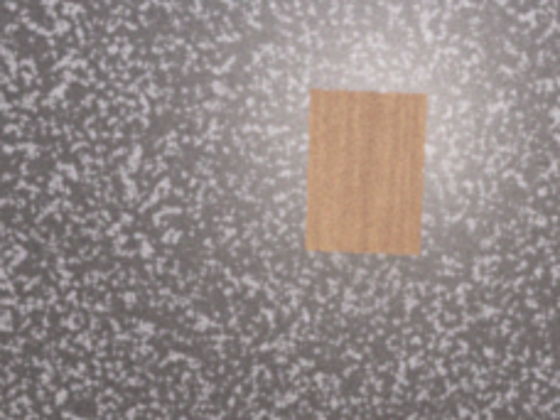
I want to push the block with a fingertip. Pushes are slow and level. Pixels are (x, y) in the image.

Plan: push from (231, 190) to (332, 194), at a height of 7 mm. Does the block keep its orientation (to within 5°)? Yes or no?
No
